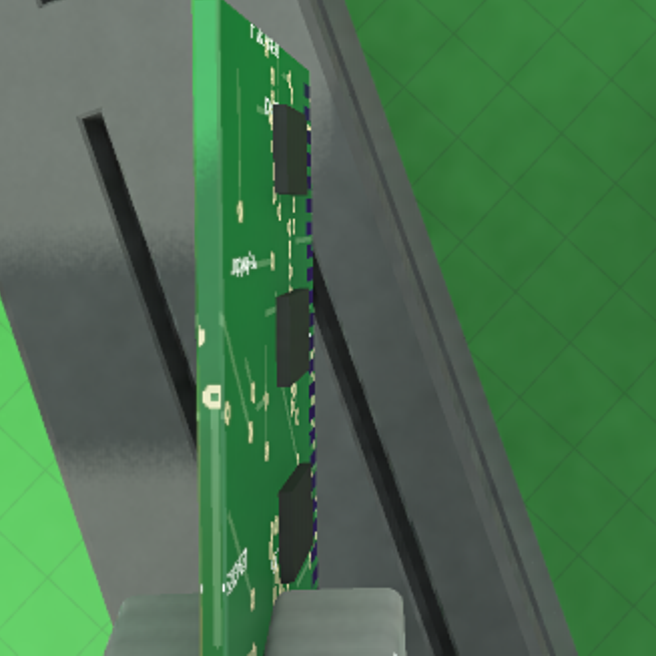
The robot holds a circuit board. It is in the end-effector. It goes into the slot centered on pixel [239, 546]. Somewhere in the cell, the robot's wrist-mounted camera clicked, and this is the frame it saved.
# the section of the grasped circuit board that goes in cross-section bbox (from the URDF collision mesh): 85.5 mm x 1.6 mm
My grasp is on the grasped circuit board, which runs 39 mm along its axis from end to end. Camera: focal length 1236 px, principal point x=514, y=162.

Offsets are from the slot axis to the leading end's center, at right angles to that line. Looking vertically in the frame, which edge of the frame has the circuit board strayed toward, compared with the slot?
The top edge
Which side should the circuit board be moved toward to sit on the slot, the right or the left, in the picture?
left
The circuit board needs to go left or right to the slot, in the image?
Left
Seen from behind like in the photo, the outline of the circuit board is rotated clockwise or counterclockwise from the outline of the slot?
clockwise
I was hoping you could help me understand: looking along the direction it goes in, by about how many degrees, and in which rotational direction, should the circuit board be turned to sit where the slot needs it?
19° counterclockwise
